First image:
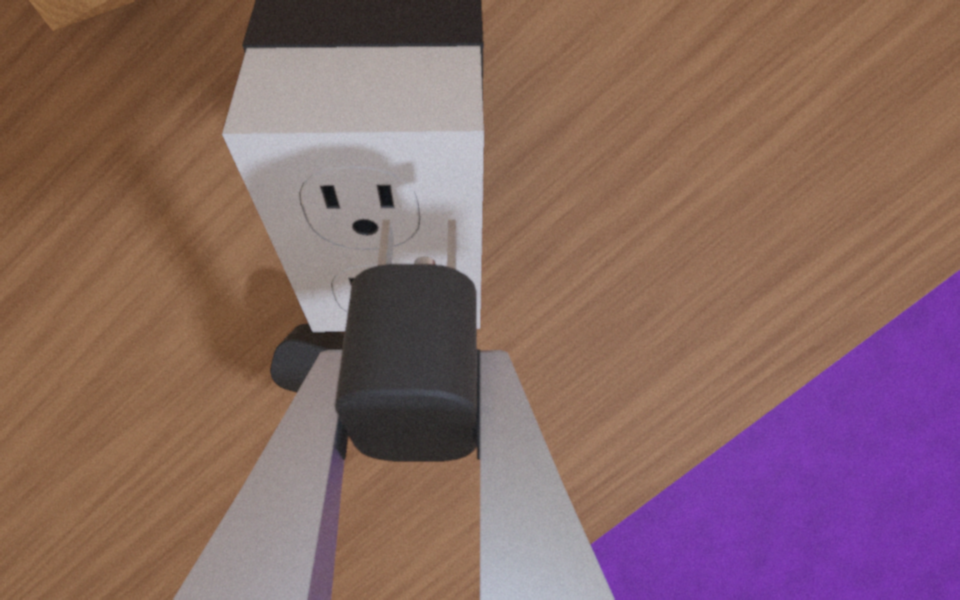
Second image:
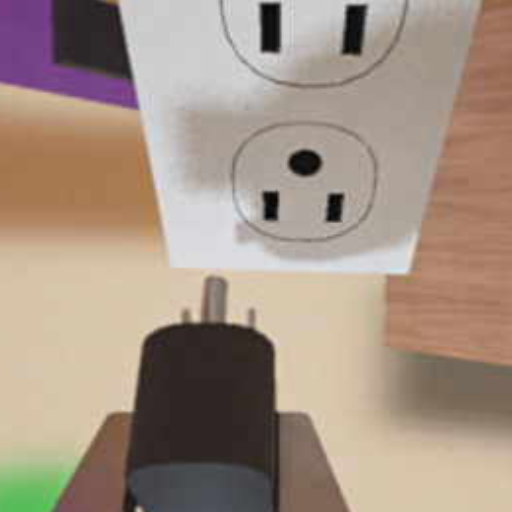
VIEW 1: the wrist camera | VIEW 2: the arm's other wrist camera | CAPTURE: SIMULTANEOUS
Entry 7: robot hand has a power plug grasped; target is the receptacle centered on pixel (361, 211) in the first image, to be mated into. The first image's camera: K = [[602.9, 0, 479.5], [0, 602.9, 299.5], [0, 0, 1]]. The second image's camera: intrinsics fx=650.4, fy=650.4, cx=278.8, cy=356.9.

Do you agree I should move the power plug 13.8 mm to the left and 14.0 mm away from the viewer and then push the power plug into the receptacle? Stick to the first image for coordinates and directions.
Yes. It's already straight, so go ahead.
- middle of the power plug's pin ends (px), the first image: (422, 244)
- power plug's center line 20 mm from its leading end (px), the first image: (417, 329)
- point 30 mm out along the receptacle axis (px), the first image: (350, 320)
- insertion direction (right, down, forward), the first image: [-0.03, -0.85, 0.53]
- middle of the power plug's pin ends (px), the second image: (218, 301)
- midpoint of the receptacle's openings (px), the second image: (303, 187)
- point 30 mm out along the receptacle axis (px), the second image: (302, 312)
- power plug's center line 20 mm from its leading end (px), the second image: (212, 392)
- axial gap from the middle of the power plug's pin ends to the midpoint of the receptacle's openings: 19.0 mm
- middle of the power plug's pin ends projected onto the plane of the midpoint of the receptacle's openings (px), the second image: (225, 228)
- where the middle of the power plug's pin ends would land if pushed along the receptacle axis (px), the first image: (424, 176)
